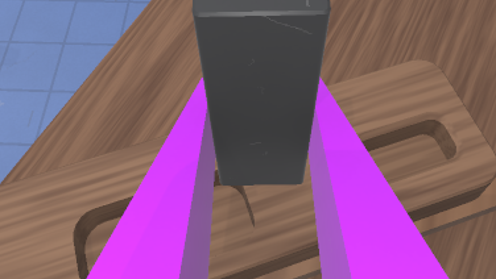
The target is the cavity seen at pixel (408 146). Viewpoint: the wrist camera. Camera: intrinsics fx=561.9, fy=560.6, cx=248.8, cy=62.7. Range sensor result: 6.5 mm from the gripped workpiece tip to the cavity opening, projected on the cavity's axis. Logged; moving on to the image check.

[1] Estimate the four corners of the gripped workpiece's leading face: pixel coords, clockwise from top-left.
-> [222, 160], [300, 159], [301, 183], [221, 184]
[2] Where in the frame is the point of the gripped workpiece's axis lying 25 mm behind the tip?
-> [261, 124]
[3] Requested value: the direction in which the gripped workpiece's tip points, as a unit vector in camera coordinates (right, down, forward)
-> [0.02, 0.56, 0.83]
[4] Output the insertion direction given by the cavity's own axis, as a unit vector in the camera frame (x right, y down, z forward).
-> [0.03, 0.56, 0.83]
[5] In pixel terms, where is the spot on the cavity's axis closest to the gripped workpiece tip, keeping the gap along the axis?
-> [413, 135]
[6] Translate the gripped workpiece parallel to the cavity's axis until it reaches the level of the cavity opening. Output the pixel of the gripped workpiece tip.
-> [261, 181]
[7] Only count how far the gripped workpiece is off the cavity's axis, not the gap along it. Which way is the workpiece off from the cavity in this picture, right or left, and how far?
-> Left, 34.3 mm
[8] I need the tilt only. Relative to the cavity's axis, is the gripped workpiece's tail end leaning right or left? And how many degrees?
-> 0 degrees
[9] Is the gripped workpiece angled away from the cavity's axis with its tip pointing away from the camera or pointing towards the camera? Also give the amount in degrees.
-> 0 degrees
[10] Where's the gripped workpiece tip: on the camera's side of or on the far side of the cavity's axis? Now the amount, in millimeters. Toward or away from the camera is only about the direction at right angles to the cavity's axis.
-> 21.0 mm to the camera's side
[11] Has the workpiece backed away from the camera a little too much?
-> No
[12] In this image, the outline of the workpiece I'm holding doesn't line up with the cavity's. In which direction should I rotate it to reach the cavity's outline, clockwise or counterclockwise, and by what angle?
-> Counterclockwise, 18°.
